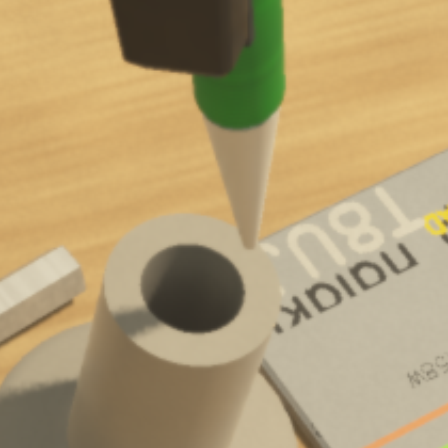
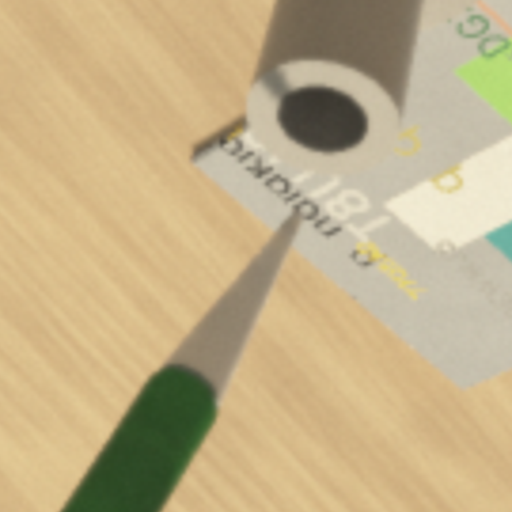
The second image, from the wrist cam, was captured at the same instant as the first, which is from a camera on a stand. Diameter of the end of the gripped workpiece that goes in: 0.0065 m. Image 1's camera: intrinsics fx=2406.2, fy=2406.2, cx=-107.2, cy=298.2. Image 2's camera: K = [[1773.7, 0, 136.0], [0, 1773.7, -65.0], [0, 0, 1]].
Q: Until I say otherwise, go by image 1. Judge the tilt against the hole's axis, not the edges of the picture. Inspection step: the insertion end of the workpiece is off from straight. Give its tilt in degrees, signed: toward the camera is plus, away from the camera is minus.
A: -12°
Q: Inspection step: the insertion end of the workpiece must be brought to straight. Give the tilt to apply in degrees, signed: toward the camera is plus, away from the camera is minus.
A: 12°
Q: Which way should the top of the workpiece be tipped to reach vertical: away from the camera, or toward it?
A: away
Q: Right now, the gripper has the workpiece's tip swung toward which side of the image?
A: Right
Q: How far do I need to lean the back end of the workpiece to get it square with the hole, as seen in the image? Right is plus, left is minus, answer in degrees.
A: 9°
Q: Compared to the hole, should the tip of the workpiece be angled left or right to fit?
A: Left.
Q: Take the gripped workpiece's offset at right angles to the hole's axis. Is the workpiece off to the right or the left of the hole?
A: It's off to the right.
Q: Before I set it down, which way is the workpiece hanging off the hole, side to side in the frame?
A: Right
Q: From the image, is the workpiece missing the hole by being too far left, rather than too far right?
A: No
